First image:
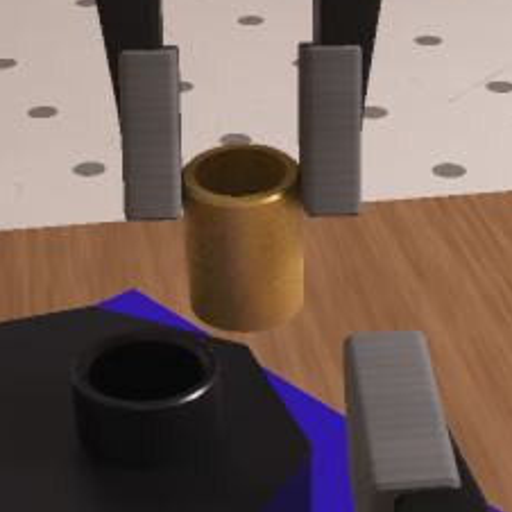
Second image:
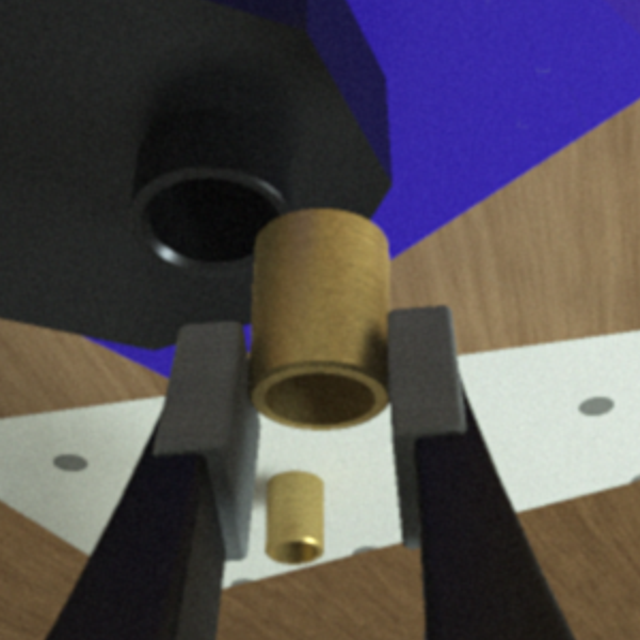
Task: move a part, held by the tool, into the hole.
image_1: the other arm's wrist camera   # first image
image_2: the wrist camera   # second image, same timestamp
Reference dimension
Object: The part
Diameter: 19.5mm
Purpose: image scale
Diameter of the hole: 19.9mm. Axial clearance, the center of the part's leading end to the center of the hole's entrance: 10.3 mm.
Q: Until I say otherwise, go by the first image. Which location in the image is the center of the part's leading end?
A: (246, 298)

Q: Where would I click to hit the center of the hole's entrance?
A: (145, 365)

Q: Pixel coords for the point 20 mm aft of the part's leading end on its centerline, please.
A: (241, 198)

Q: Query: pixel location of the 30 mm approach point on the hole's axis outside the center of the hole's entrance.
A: (136, 209)

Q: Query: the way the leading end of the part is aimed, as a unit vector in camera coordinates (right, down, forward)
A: [0.06, 0.80, 0.60]

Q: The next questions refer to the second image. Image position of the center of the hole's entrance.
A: (212, 227)

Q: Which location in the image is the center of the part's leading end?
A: (322, 249)

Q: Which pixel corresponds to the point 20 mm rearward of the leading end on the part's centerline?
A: (320, 368)

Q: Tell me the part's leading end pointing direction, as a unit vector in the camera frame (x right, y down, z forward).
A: [-0.01, -0.84, 0.55]

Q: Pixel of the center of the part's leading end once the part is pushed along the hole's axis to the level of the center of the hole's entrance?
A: (321, 198)

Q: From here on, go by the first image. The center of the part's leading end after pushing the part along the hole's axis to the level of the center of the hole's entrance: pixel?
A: (247, 348)

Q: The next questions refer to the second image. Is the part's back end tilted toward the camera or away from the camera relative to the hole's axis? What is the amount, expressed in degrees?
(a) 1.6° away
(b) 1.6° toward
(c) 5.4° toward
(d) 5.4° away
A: d

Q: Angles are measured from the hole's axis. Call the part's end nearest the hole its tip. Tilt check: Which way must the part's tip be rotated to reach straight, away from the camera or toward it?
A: The tip must be rotated 5.4° away from the camera.

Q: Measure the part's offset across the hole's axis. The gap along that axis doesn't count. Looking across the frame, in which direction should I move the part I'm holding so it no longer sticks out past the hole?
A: To the left.

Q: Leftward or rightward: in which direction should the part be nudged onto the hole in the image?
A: Leftward

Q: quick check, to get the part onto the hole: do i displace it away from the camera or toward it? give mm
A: away from the camera, 7.4 mm

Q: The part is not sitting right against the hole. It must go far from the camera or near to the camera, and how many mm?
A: Far from the camera, by 7.4 mm.

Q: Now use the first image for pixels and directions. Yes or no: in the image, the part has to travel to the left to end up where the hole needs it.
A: Yes

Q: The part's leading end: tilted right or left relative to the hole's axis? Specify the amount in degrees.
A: right, 1.8°

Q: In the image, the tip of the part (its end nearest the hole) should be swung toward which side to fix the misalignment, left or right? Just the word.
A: left
